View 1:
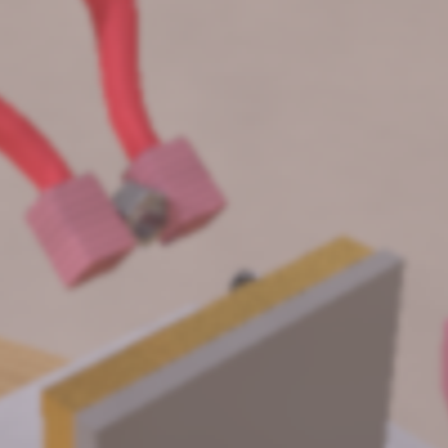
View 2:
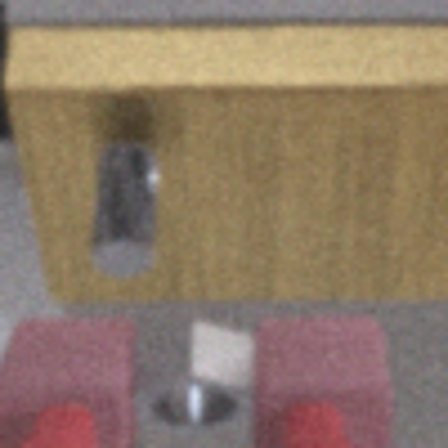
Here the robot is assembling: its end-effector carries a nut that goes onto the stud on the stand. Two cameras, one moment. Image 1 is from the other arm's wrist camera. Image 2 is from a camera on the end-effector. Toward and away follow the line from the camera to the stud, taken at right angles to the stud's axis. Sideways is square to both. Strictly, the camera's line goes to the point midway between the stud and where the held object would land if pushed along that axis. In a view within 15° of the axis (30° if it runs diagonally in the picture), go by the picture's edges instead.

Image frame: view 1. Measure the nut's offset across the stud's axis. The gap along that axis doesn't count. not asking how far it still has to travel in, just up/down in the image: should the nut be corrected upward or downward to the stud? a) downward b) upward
a
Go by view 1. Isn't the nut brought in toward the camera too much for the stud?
Yes
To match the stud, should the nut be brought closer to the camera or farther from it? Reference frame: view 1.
Farther
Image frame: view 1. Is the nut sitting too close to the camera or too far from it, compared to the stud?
Too close
